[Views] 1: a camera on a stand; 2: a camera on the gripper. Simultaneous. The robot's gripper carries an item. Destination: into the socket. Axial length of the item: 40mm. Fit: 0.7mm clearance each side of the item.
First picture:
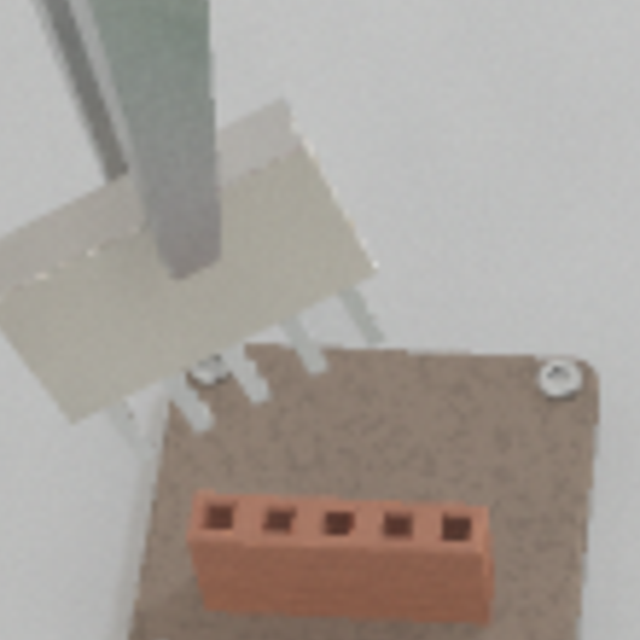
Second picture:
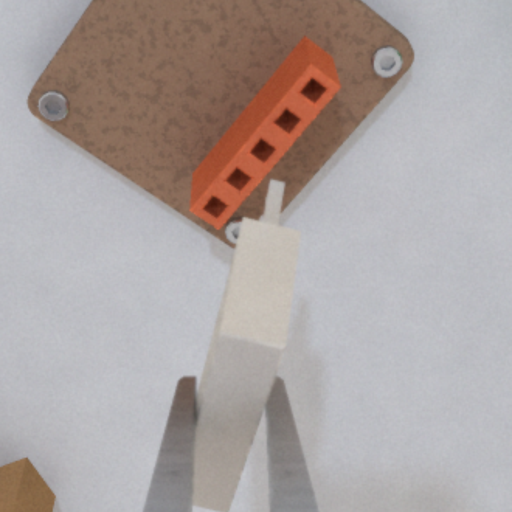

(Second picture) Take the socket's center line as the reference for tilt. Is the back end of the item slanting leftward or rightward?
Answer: It slants leftward.
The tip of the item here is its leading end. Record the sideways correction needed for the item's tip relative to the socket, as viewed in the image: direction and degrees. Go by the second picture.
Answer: Left, 9°
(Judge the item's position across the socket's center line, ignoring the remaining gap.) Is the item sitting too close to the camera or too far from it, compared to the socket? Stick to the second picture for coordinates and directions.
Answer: Too far
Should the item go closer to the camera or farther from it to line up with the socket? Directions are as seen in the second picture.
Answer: Closer
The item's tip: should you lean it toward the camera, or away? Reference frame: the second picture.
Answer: away
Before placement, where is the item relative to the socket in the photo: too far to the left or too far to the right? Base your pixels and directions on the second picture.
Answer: It's too far to the left.
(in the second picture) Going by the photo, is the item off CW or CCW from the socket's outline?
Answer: It's off 26° CCW.
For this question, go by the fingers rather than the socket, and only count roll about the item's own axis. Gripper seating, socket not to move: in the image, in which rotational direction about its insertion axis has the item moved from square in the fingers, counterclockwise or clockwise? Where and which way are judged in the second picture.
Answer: Clockwise
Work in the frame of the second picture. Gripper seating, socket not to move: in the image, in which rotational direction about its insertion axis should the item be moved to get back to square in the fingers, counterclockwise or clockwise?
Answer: Counterclockwise
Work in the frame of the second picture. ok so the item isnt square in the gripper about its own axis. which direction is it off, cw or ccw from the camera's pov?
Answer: cw
